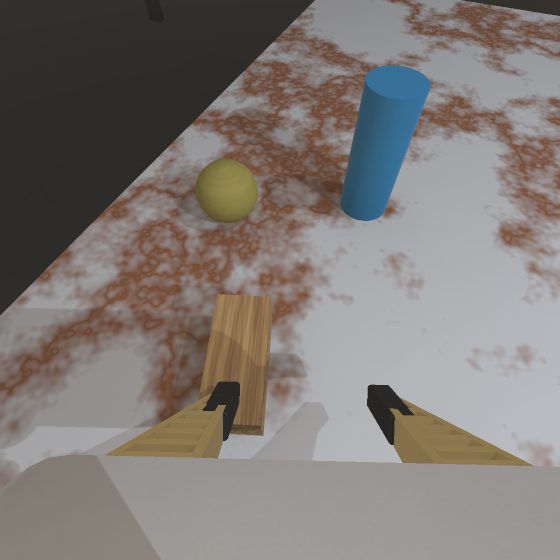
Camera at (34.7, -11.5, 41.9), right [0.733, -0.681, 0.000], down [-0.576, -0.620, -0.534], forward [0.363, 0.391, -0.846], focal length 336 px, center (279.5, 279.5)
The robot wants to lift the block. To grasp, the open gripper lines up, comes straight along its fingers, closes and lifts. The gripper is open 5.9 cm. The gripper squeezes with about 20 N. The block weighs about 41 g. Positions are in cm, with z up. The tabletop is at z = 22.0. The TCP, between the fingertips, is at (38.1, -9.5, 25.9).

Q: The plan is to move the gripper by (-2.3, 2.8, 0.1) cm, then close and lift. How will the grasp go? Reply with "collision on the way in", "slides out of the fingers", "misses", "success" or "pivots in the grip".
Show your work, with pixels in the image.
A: Open fingertips: (164, 382) and (290, 384)
Their height above the table: 4.0 cm
Way in: clear.
Between the pads: nothing. They close 0.7 cm short of it.
Answer: misses

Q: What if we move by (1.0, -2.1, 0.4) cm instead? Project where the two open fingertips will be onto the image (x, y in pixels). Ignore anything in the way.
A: (286, 410) and (420, 413)

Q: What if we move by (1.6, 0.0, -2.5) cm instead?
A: (266, 384) and (375, 386)

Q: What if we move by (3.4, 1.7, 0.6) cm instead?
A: (268, 317) and (385, 320)

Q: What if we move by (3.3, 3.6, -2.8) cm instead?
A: (249, 322) and (345, 324)
